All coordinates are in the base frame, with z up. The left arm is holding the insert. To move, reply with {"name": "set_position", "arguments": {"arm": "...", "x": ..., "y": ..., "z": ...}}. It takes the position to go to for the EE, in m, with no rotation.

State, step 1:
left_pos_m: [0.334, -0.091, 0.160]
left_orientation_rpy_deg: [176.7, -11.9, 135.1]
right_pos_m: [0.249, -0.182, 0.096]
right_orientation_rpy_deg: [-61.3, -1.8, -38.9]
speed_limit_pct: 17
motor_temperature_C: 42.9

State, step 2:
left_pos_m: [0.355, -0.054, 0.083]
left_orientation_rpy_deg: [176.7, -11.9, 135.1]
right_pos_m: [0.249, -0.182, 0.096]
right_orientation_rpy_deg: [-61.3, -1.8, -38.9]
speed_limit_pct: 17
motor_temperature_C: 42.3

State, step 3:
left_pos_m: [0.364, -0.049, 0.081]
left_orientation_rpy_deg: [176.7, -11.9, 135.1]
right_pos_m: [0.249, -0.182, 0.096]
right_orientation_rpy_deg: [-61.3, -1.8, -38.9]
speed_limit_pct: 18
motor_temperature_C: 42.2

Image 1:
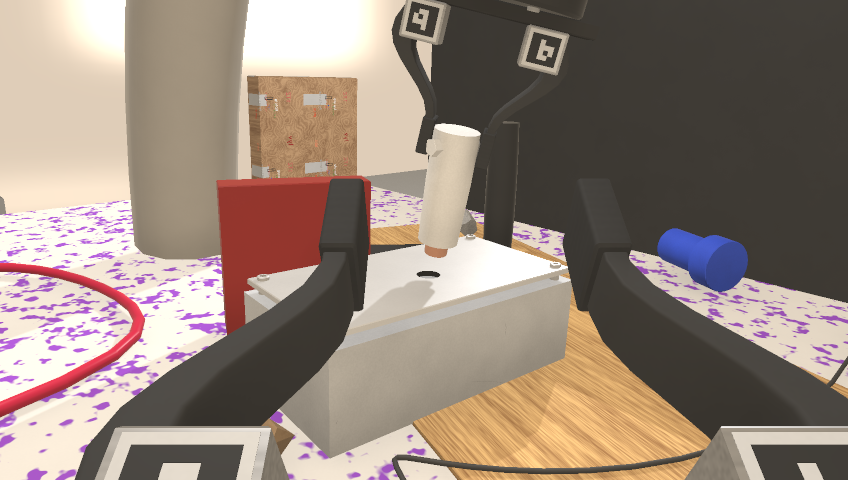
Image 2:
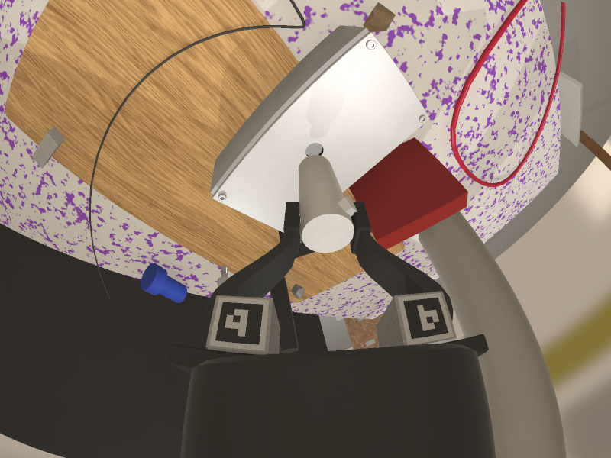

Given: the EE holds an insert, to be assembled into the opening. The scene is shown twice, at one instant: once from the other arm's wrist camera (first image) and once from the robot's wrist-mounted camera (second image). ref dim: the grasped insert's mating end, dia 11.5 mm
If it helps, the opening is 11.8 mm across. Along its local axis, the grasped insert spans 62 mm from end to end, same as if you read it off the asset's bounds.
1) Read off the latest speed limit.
18%
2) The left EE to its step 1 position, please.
{"name": "set_position", "arguments": {"arm": "left", "x": 0.334, "y": -0.091, "z": 0.160}}
